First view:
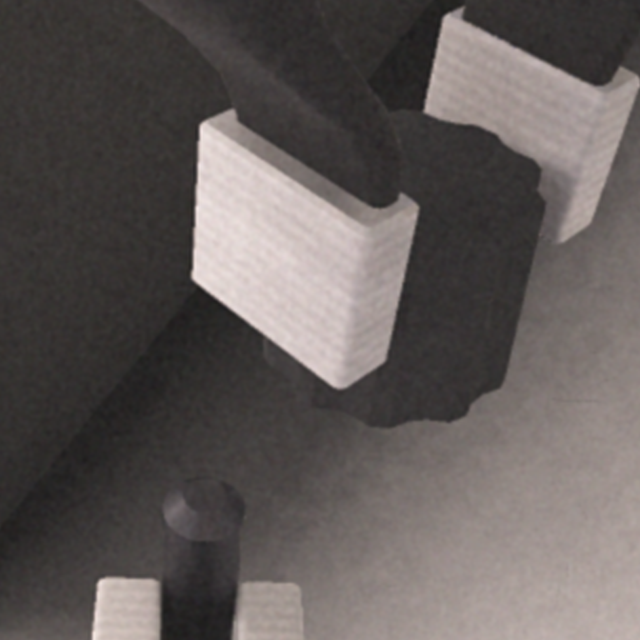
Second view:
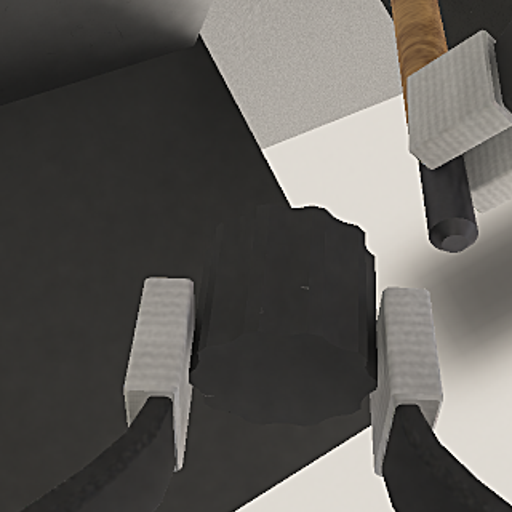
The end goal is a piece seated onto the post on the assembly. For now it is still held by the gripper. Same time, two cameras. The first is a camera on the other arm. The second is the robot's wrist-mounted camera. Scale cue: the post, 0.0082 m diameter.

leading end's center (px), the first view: [384, 346]
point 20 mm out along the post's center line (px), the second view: [472, 348]
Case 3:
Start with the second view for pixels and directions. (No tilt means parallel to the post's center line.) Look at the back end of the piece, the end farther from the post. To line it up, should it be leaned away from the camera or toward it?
Toward it
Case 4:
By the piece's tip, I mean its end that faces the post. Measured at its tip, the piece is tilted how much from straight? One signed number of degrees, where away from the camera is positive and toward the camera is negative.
-4°
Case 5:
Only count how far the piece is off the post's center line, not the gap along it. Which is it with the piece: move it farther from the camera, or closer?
Move it farther from the camera, 3.7 mm.
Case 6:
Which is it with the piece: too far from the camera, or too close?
Too close to the camera, 3.7 mm.
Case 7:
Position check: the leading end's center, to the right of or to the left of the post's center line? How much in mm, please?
26.4 mm left
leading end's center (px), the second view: [290, 257]
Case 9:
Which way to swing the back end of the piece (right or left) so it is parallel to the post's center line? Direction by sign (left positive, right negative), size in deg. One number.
-2
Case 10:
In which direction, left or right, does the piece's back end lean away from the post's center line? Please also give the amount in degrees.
2° left
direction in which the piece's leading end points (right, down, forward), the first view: [-0.04, 0.77, 0.64]
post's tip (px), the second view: [455, 243]
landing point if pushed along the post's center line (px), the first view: [379, 370]
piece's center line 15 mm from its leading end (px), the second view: [285, 341]
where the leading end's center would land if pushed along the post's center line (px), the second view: [291, 239]
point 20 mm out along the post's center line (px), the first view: [214, 347]
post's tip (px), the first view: [205, 495]
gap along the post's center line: 3.8 mm
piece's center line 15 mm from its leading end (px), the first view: [401, 229]
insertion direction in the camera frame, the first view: [-0.07, 0.72, 0.69]
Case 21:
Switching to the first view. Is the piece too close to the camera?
No.
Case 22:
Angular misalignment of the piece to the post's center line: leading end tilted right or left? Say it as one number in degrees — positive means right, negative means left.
3
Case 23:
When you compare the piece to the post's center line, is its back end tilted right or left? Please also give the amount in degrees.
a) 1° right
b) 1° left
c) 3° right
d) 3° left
d
